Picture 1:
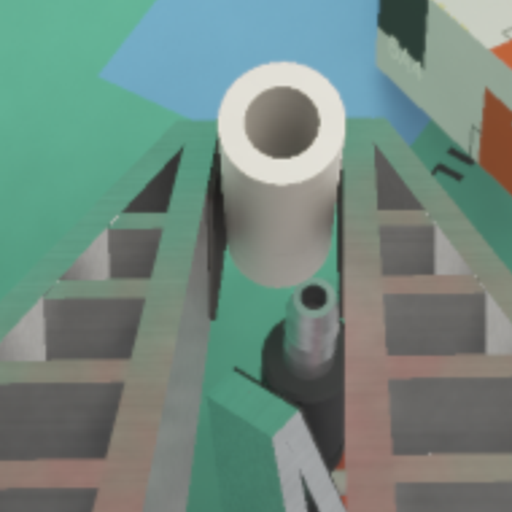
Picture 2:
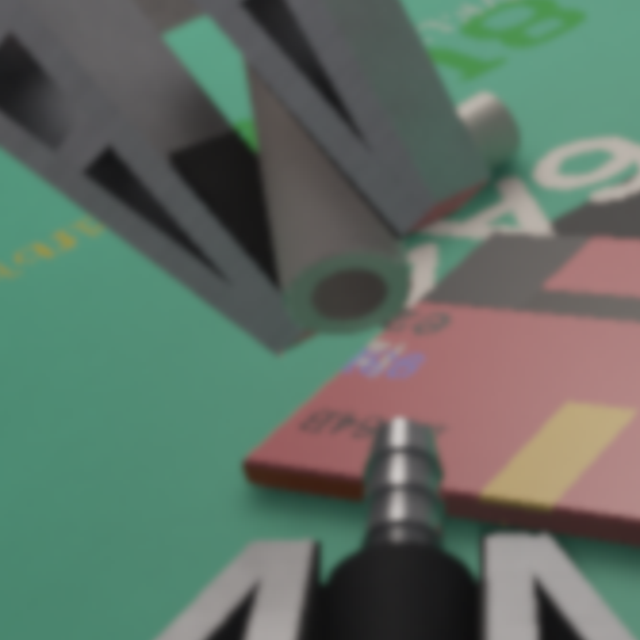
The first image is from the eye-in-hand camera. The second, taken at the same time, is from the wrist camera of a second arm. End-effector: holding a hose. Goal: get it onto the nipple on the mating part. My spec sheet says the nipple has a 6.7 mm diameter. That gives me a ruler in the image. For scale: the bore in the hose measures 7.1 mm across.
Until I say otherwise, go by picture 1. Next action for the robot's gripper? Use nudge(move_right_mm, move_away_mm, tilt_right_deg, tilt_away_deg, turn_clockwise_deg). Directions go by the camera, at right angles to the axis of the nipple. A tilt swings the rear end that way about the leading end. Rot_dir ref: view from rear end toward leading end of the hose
nudge(4.6, 3.0, 0, 12, 0)
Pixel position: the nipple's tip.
[314, 297]
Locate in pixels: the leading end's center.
[279, 235]
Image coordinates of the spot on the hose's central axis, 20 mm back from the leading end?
[280, 178]
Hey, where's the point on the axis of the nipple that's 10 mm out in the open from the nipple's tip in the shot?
[317, 257]
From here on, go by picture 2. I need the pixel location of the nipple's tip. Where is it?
[404, 441]
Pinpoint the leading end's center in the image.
[349, 295]
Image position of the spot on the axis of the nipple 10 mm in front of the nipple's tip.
[405, 357]
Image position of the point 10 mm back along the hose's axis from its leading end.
[333, 214]
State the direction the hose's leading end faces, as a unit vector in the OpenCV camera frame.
[0.18, 0.69, -0.70]
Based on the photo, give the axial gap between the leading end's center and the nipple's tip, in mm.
20
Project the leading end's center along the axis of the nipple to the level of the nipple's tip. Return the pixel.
[342, 457]
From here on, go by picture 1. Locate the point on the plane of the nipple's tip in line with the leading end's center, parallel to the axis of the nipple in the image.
[274, 317]
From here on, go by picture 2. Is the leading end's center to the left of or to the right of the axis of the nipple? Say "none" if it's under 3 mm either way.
Left
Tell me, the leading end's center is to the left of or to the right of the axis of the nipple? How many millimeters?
5 mm left
